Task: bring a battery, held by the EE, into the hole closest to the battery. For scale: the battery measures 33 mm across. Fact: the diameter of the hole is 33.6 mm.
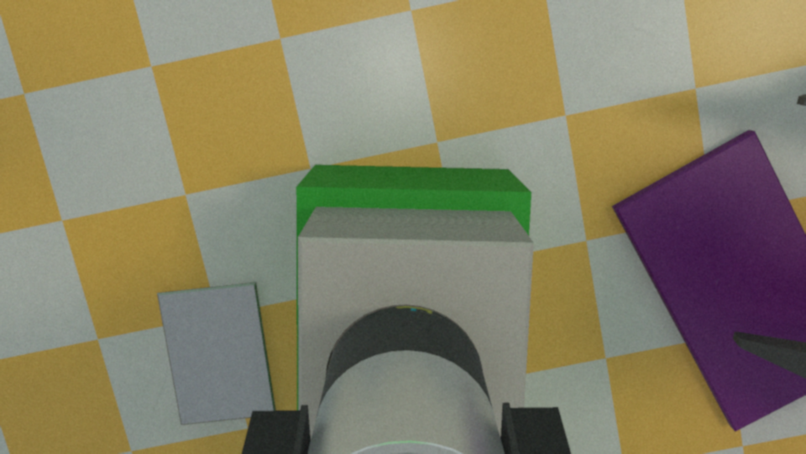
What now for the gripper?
It's lined up and straight, so guide it straight in.
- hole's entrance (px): [404, 380]
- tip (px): [404, 379]
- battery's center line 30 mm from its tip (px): [405, 446]
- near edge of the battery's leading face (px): [404, 305]
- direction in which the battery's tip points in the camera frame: [0.00, -0.20, 0.98]
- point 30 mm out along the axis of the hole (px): [404, 446]
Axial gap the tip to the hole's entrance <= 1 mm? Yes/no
yes
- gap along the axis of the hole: 0 mm
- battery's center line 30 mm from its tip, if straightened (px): [405, 446]
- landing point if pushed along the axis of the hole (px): [404, 379]
